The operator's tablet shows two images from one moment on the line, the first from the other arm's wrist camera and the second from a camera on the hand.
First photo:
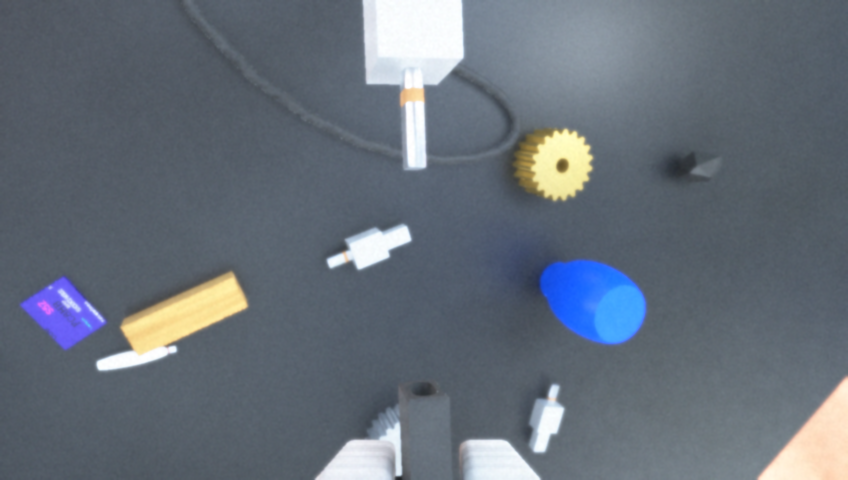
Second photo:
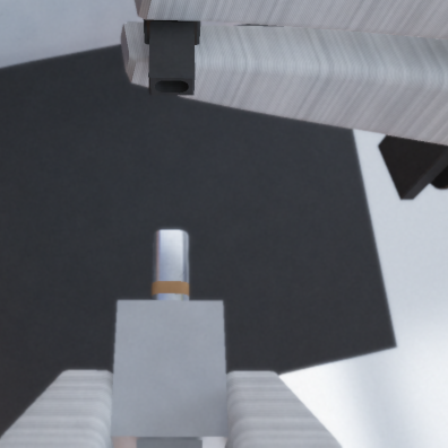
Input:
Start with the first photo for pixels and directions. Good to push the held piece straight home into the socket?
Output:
Yes. It's lined up and straight, so guide it straight in.
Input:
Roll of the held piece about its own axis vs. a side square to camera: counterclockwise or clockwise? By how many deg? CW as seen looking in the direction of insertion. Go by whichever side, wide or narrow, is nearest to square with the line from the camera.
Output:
11° counterclockwise
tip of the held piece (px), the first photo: (414, 168)
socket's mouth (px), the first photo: (422, 388)
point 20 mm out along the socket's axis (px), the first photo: (417, 260)
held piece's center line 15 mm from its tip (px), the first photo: (410, 70)
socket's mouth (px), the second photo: (171, 86)
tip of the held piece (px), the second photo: (170, 234)
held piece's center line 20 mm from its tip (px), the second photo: (169, 345)
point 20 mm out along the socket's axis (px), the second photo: (171, 167)
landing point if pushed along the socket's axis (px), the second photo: (171, 86)
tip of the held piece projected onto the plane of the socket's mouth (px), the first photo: (422, 388)
